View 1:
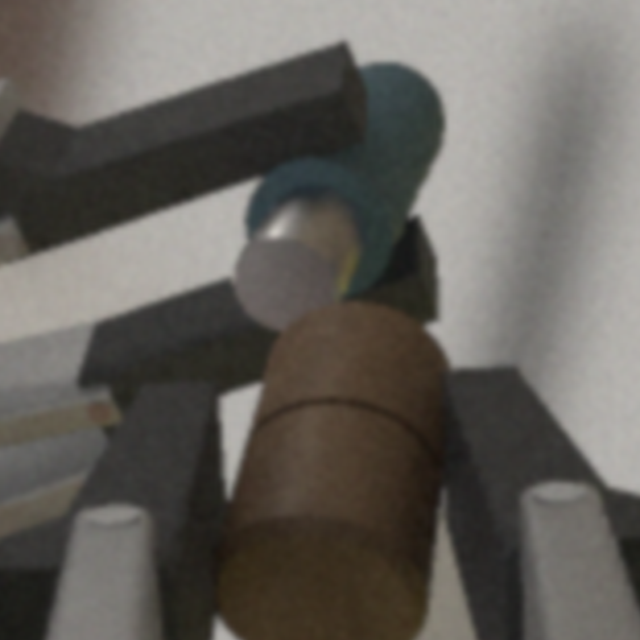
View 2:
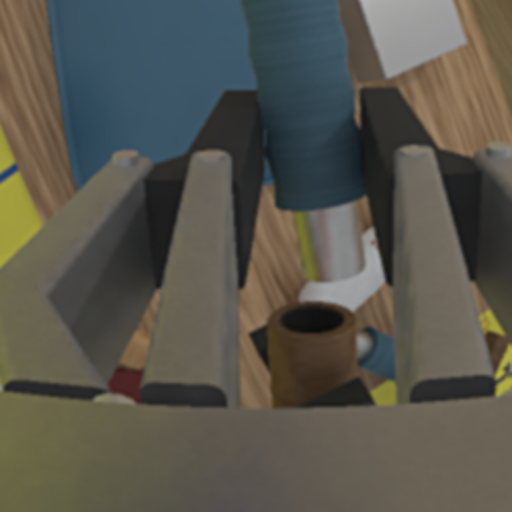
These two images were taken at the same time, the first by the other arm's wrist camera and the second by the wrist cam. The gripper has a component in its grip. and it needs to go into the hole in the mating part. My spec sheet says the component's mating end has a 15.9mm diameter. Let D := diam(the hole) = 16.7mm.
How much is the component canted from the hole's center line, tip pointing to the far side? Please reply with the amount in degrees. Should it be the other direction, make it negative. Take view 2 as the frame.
-3

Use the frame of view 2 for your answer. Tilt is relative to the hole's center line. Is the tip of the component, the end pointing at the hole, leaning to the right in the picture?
Yes

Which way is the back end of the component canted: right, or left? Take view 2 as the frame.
It's canted left.

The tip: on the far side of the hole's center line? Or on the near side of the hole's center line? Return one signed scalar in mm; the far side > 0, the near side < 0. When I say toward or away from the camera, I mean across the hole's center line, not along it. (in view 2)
-11.8

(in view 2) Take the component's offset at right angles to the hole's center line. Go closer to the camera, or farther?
Farther.
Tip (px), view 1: [284, 285]
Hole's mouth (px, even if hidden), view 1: [361, 378]
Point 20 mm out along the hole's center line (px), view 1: [377, 296]
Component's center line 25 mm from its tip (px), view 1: [325, 218]
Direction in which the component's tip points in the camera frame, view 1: [-0.23, 0.39, -0.89]
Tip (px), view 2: [334, 271]
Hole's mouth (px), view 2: [312, 319]
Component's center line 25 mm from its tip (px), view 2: [318, 175]
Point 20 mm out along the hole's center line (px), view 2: [310, 252]
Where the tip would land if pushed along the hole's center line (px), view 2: [336, 338]
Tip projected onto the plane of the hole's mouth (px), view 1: [261, 363]
